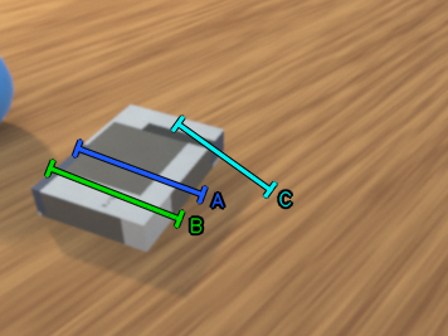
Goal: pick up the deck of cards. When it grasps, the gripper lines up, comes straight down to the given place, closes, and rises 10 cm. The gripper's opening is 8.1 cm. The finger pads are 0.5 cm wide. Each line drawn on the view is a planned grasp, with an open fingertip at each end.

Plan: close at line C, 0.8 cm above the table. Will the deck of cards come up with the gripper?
No.
